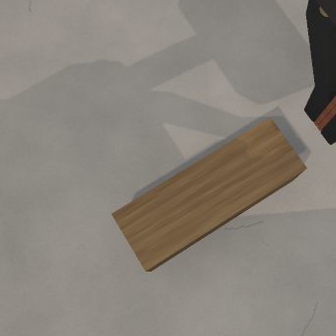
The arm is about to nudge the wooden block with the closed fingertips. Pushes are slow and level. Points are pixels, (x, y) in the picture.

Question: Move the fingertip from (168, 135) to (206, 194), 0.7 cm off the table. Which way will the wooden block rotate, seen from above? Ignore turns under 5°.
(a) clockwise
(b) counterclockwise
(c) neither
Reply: c
